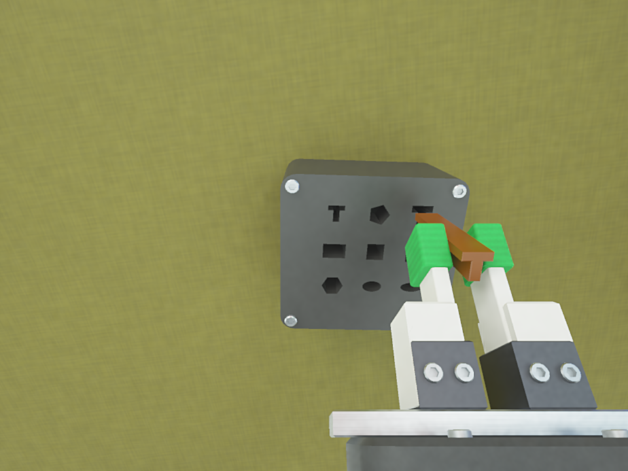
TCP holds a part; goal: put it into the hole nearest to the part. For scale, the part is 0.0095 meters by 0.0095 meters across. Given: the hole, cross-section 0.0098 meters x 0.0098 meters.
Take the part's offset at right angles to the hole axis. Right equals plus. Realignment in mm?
2.0 mm
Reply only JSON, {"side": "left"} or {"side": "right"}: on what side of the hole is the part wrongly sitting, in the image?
{"side": "left"}
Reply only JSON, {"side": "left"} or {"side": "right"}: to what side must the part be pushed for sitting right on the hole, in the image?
{"side": "right"}
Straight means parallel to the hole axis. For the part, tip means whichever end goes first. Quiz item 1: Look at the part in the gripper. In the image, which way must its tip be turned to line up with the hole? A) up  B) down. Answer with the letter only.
A
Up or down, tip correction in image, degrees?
Up 3.6°
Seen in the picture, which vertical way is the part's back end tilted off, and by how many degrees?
Up, 3.6°
